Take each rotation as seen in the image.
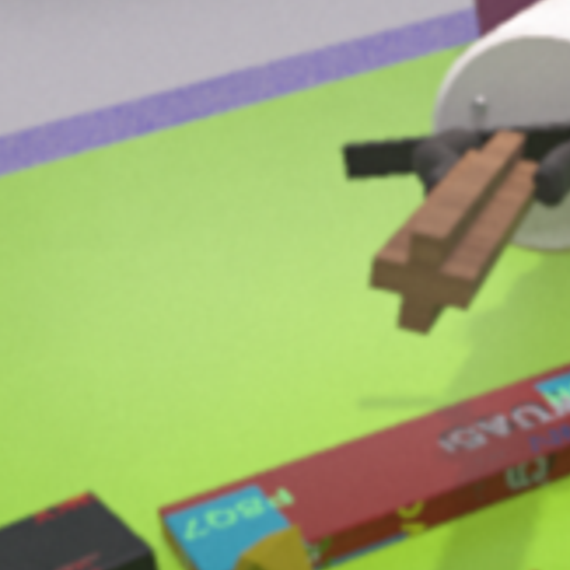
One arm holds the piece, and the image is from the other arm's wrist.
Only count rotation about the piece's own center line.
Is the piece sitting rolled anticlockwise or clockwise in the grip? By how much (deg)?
18.3° clockwise
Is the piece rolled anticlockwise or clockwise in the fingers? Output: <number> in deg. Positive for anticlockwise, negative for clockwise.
-18.3
